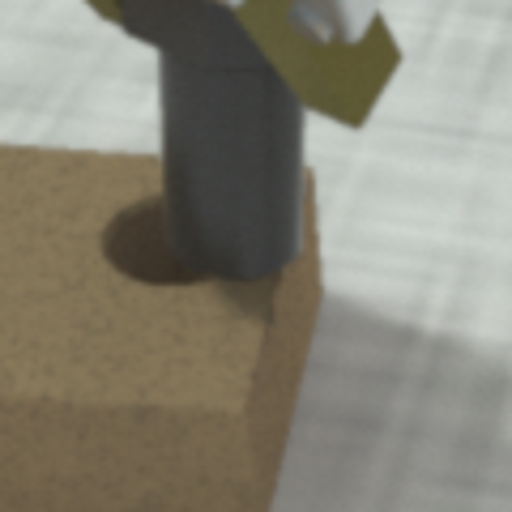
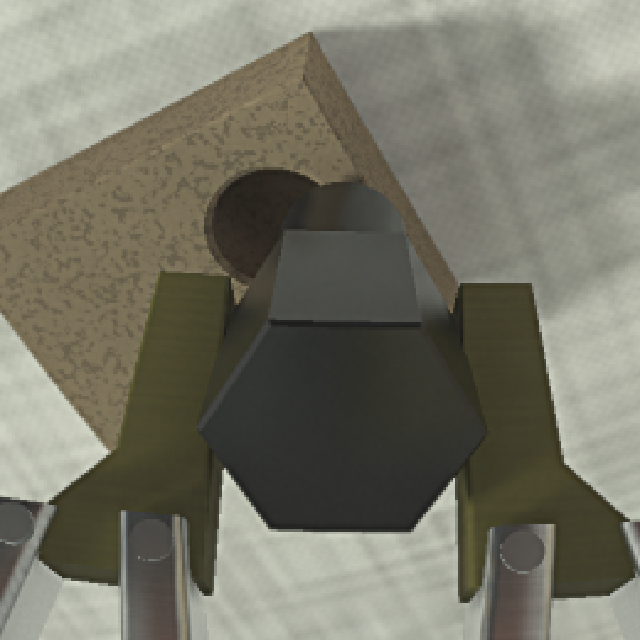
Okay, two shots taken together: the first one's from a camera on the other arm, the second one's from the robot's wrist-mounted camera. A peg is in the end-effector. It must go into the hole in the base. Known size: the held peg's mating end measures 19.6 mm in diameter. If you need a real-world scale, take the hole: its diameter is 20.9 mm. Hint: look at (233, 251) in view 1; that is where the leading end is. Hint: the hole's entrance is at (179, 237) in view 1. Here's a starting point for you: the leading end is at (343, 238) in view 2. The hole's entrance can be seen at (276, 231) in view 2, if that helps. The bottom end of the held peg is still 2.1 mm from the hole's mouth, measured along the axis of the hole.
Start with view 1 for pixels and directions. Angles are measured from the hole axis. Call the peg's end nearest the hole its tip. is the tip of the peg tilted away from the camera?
no

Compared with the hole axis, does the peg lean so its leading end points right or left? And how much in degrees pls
left, 6.4°

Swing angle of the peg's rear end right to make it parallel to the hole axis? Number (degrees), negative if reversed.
-6.4

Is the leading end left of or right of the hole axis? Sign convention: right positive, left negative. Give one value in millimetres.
7.5

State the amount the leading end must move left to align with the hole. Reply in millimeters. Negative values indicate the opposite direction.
7.5

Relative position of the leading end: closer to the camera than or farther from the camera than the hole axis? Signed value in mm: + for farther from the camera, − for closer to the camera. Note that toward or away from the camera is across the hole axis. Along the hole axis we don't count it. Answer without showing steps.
-7.6

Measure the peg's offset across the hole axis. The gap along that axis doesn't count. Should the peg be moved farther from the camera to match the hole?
Yes

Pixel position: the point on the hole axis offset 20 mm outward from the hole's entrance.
(159, 117)

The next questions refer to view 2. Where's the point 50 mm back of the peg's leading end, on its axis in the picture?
(342, 387)

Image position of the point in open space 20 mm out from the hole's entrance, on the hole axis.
(265, 295)

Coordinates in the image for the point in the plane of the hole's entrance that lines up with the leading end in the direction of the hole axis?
(343, 231)

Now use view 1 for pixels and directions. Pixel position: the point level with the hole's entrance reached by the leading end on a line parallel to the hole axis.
(235, 263)
